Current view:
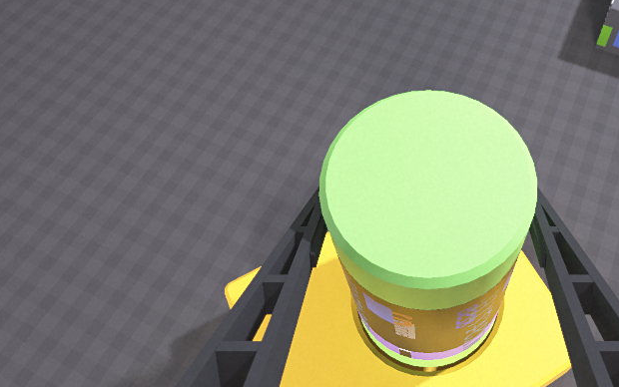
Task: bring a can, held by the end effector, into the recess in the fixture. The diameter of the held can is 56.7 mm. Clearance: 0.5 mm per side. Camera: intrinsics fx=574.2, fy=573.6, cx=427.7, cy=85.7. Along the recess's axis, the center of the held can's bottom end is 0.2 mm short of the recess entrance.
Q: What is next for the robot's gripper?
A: It's lined up and straight, so guide it straight in.
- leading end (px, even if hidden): (428, 290)
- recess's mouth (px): (427, 291)
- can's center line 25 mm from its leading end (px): (428, 270)
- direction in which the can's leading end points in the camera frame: [0.00, 0.58, 0.81]
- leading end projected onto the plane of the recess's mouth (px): (428, 290)
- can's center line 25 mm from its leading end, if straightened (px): (428, 270)
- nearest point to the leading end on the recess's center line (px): (427, 291)
